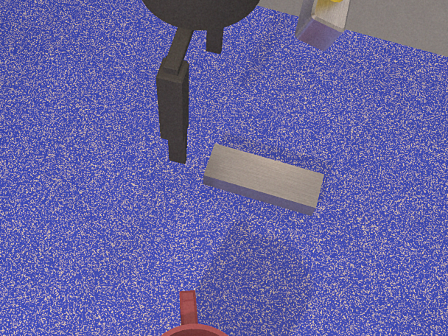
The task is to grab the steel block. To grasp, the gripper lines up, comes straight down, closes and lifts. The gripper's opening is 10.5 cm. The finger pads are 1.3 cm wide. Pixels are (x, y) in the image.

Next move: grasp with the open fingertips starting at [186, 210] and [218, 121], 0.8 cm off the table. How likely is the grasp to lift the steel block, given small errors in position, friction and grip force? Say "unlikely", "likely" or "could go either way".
could go either way
